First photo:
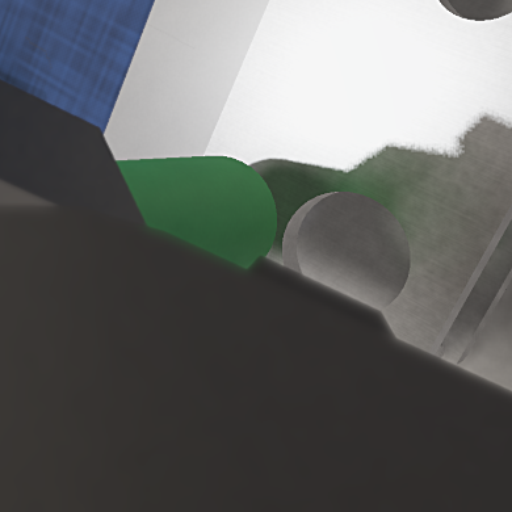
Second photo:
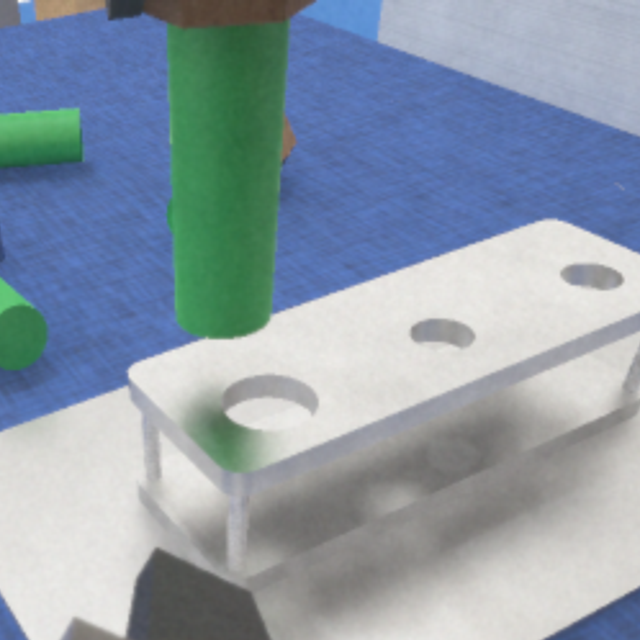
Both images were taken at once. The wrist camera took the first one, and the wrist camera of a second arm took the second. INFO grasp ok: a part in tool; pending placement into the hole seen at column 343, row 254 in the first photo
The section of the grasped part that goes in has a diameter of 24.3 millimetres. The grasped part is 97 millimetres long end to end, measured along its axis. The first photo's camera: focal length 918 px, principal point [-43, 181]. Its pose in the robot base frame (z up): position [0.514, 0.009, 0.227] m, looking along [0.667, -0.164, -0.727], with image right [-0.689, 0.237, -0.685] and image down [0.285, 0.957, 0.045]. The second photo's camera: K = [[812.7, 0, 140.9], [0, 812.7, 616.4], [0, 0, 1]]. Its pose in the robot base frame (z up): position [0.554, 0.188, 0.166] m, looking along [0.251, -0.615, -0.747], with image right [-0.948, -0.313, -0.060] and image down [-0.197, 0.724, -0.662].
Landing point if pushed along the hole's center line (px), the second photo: [222, 366]
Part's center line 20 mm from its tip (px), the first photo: [164, 225]
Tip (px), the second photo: [223, 314]
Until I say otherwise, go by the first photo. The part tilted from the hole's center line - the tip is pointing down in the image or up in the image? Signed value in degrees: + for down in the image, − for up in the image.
0
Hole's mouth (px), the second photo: [269, 401]
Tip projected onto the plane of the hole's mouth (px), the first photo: [251, 212]
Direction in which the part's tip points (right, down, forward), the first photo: [0.69, -0.04, 0.73]
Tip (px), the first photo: [217, 217]
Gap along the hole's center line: 15.0 mm
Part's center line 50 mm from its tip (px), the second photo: [227, 89]
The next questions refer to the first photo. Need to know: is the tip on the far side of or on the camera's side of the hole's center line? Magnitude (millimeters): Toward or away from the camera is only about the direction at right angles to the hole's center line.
Far side, 16.2 mm
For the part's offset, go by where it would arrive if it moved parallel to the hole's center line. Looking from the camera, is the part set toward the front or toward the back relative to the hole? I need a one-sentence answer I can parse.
It is set toward the back.
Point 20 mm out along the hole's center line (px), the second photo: [274, 328]
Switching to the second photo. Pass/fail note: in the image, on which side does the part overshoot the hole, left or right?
Left
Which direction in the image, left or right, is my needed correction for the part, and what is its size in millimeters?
Right, 12.5 mm
